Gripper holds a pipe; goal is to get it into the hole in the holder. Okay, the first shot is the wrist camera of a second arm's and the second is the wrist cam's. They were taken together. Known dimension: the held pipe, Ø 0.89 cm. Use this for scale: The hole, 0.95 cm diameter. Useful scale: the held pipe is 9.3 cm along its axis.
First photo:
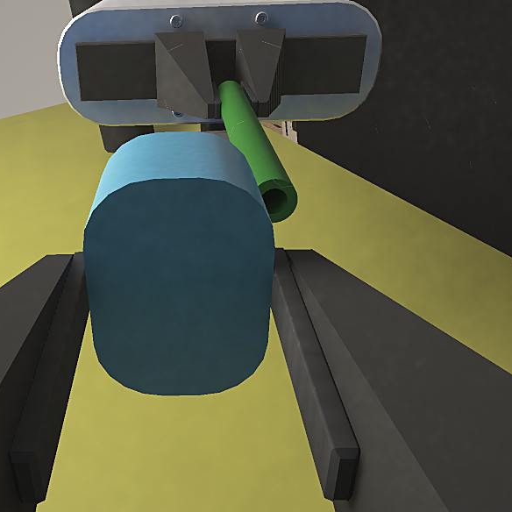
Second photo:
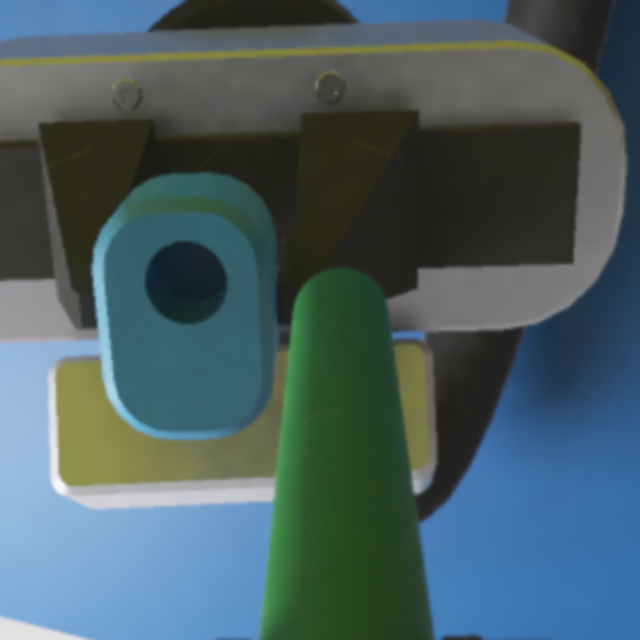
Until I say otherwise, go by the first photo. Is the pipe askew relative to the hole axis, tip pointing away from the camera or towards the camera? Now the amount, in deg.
0 deg
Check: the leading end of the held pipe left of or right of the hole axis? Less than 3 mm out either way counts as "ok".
Right
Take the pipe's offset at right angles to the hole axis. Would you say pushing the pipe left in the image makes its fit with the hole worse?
No
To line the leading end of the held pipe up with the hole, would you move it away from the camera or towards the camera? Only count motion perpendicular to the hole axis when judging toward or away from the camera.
Towards
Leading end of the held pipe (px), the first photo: [273, 201]
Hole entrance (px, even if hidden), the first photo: [182, 260]
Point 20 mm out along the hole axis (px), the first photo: [181, 205]
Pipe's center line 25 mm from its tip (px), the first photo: [256, 158]
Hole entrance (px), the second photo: [186, 283]
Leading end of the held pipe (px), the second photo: [340, 315]
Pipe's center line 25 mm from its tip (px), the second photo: [342, 396]
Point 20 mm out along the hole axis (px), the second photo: [166, 329]
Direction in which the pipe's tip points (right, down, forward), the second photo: [0.03, -0.46, 0.89]
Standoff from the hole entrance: 27.0 mm
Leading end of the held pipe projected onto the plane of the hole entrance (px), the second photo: [339, 254]
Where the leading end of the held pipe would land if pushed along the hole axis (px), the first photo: [303, 273]
